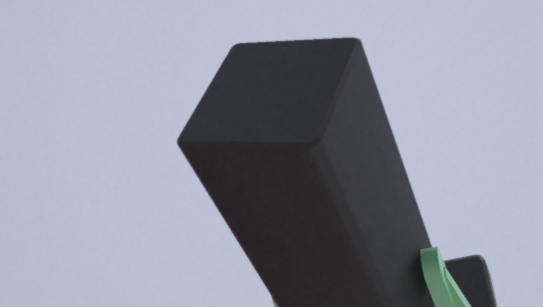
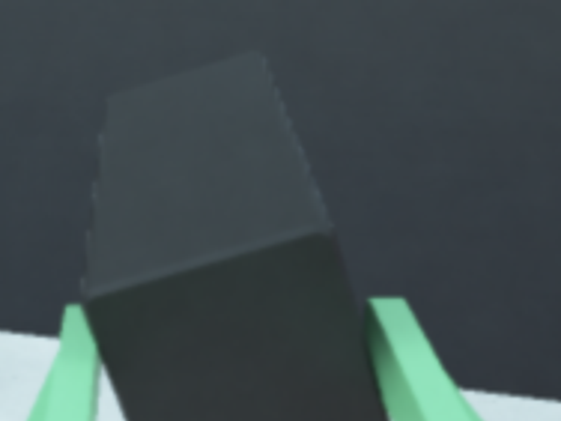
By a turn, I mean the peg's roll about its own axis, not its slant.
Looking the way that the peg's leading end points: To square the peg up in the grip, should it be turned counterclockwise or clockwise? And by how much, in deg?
Clockwise, 17 degrees
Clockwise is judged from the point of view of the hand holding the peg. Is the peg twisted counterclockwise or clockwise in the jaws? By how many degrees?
Counterclockwise, 17 degrees
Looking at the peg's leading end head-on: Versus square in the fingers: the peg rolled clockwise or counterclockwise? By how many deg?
Clockwise, 17 degrees
